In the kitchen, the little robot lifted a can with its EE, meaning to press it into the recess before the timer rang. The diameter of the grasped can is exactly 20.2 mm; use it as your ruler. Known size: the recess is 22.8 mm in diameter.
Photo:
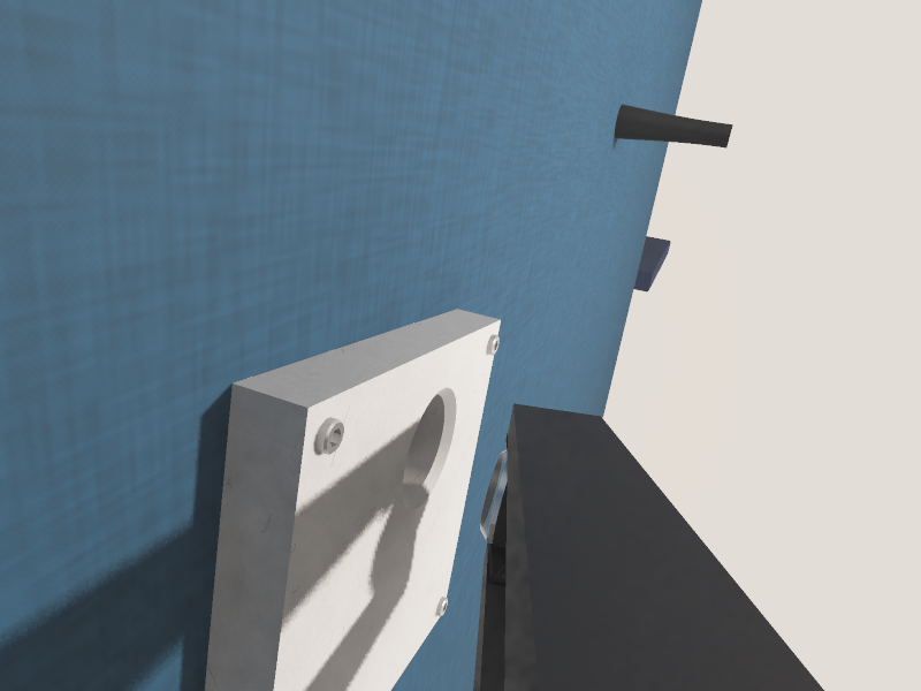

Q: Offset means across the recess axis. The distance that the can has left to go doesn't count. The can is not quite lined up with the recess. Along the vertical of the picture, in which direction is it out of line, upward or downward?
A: Downward

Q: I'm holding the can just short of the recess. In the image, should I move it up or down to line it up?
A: up

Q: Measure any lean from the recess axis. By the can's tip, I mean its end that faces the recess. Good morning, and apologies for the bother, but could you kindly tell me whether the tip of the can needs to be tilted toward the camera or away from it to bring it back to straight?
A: Away

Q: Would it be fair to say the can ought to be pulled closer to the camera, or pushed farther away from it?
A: pulled

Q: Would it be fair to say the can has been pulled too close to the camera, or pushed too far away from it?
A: pushed
